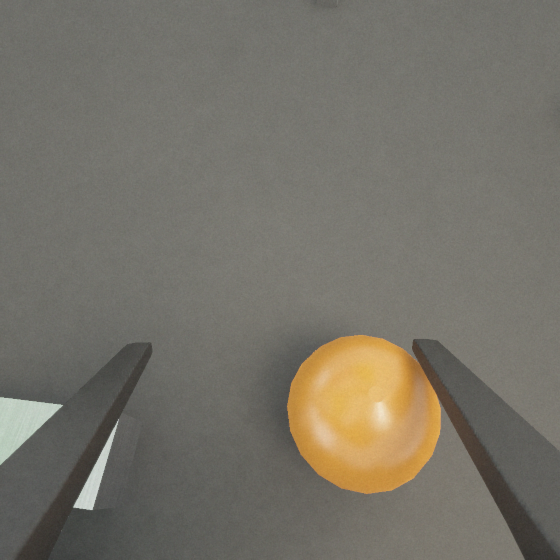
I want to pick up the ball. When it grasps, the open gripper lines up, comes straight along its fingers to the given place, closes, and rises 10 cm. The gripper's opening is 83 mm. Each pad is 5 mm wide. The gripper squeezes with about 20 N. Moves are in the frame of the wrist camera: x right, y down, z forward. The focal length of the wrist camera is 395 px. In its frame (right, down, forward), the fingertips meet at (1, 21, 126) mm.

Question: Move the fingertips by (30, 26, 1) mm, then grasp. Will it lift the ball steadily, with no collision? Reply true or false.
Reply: true

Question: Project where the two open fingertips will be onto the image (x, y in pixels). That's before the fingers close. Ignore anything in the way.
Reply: (247, 426) and (505, 423)

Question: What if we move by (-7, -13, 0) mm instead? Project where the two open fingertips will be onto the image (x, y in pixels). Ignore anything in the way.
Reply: (130, 307) and (391, 304)

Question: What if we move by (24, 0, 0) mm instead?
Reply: (228, 347) and (488, 344)

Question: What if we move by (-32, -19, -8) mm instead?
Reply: (37, 289) and (315, 285)
